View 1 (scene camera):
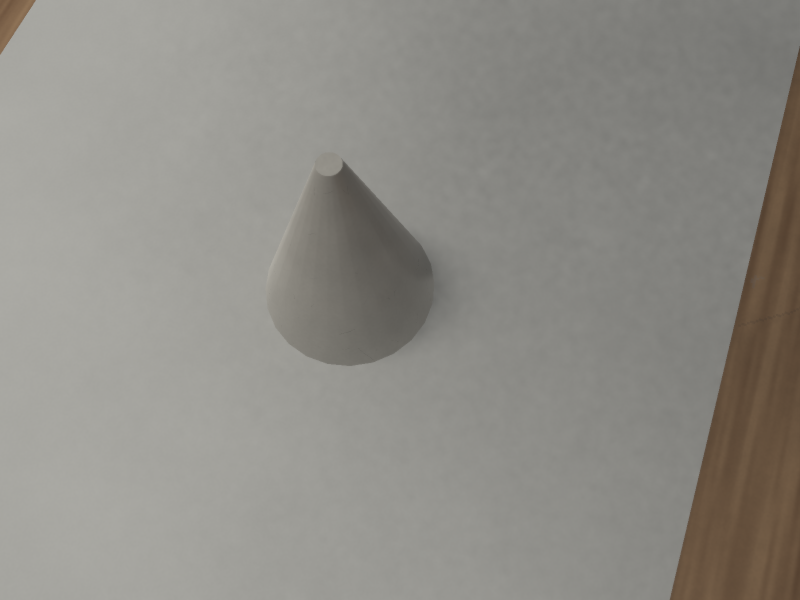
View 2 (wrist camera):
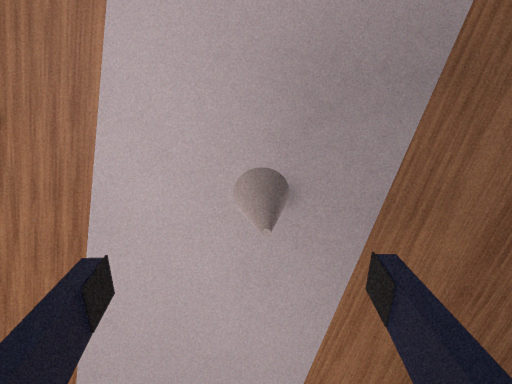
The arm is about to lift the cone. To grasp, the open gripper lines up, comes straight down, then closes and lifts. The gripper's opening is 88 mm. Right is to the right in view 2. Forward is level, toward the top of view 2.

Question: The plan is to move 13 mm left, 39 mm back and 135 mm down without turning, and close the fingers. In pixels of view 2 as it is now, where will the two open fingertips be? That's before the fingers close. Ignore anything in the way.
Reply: (167, 208) and (283, 207)

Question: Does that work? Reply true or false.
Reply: true

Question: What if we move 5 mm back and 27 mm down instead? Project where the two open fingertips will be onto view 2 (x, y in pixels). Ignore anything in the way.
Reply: (136, 245) and (345, 242)

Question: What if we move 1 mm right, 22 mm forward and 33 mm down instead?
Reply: (133, 178) and (349, 177)

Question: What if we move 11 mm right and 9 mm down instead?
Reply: (151, 258) and (389, 255)

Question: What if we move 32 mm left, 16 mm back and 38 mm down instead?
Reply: (77, 253) and (267, 251)

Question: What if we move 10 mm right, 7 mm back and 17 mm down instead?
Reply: (156, 261) and (375, 258)

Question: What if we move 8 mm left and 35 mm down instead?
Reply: (122, 225) and (322, 223)
